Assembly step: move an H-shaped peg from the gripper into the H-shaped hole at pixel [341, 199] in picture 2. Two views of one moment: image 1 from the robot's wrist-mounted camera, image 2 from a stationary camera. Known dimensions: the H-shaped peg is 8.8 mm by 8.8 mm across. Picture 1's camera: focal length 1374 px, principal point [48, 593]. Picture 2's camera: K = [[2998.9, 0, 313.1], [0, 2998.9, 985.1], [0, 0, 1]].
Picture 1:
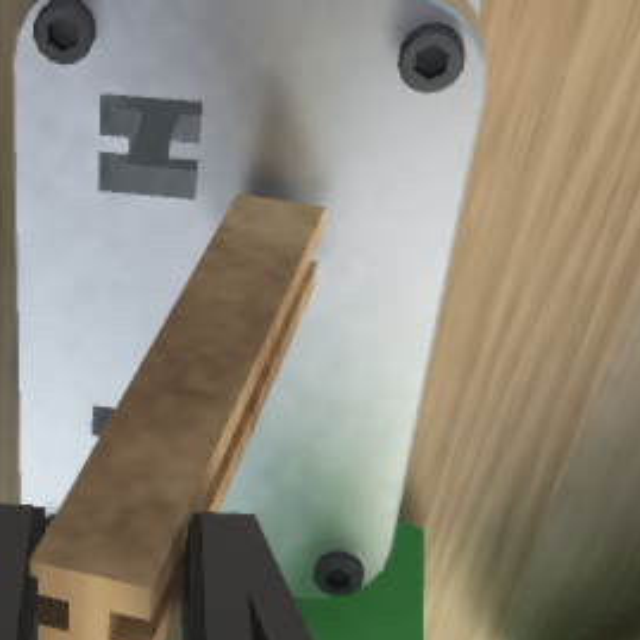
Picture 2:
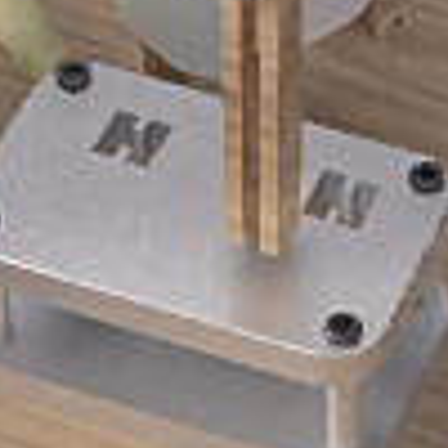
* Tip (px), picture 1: [276, 241]
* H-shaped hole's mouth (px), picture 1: [148, 147]
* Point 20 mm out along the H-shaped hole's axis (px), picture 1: [113, 237]
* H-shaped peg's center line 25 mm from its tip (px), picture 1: [211, 372]
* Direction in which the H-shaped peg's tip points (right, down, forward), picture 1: [0.34, -0.63, 0.70]
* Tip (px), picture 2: [263, 233]
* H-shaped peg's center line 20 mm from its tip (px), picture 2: [262, 122]
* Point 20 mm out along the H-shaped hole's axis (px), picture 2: [339, 101]
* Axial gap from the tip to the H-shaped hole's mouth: 3 mm
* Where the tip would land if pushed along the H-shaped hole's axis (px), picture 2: [264, 246]
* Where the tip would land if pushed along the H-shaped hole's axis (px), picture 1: [278, 228]
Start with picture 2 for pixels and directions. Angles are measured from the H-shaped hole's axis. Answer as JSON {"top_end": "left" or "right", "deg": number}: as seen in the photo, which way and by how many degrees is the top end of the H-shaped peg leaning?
{"top_end": "right", "deg": 2}
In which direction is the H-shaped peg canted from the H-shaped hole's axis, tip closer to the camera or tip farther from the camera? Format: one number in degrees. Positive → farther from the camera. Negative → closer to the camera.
-8
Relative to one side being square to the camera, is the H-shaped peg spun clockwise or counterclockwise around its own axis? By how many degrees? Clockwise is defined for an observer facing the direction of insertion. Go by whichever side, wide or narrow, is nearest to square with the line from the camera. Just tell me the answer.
24° clockwise
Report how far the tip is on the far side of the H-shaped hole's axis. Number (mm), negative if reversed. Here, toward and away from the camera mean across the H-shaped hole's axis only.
-9
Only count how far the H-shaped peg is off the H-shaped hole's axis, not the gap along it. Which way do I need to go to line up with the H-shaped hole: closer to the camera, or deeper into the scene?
Deeper into the scene.
